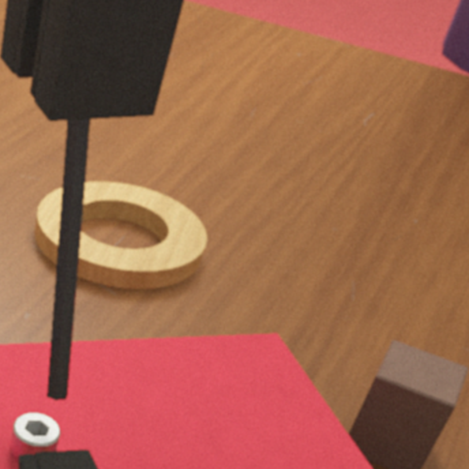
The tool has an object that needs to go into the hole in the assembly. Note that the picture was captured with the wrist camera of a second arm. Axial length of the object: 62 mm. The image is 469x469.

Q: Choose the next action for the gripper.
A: Swing the object's upper end 7° right and 17° closer to the camera, pivoting on its tip. Roll it 5° clockwise, as seen from its upper end. Move the object 2.3 mm left and 0.6 mm closer to the camera. Then slide it straight in.
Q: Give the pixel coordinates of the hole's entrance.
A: x=37, y=428
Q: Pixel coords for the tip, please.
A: x=57, y=397
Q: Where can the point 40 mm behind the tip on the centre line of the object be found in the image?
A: x=75, y=164
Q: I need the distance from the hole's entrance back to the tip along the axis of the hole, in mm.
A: 7.4 mm
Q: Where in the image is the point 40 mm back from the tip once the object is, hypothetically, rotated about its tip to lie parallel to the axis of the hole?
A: x=101, y=193
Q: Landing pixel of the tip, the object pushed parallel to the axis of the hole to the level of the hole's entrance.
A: x=50, y=428
